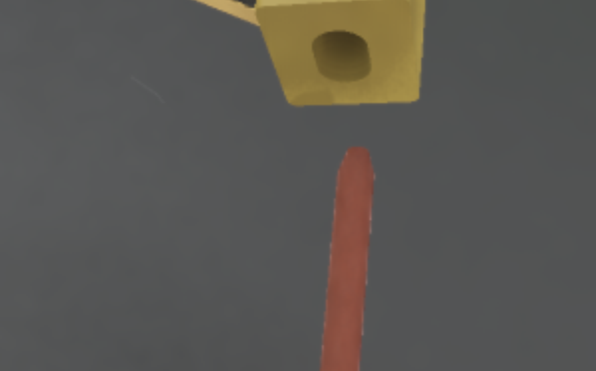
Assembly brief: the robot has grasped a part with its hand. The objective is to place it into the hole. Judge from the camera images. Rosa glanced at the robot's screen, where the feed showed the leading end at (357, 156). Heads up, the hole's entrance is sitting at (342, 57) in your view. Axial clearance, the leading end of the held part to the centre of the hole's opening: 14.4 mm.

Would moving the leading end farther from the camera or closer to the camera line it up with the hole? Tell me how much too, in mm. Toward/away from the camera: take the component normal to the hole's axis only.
Closer, 2.4 mm

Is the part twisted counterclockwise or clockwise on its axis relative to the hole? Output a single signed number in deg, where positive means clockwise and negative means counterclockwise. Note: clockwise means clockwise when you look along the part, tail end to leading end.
7

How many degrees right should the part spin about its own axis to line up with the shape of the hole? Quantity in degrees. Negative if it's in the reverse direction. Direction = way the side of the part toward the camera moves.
-7

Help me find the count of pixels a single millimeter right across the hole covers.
6.9

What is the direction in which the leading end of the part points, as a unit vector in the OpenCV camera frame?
[0.11, -0.97, 0.22]

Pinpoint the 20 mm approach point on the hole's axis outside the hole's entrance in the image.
(330, 183)

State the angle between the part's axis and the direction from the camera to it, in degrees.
63 deg

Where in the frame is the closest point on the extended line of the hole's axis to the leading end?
(334, 147)

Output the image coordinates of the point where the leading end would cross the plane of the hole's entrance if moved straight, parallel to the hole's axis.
(365, 68)
